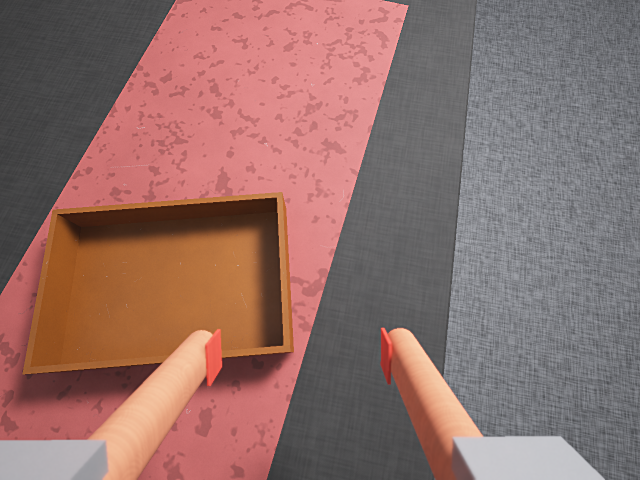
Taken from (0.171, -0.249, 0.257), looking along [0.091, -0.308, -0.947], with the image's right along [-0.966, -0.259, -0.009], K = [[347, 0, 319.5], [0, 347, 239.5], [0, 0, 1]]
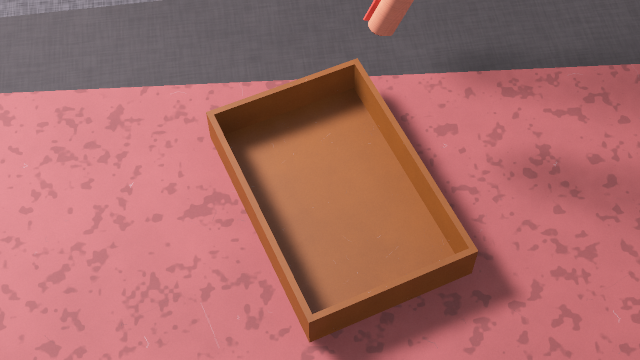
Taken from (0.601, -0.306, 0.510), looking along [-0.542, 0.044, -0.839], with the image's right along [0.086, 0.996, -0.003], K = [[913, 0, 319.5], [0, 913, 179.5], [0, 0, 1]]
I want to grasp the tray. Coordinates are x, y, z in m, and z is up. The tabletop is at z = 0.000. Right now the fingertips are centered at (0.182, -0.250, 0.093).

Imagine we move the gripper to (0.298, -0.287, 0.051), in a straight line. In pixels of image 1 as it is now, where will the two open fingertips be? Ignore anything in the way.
(87, 240) and (201, 239)

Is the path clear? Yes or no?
Yes

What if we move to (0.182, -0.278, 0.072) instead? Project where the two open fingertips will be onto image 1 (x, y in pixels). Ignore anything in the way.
(250, 296) and (385, 294)

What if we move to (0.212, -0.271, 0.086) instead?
(184, 289) and (329, 287)

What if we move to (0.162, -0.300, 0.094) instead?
(294, 255) and (442, 253)

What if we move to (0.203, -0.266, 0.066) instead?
(209, 310) and (342, 309)
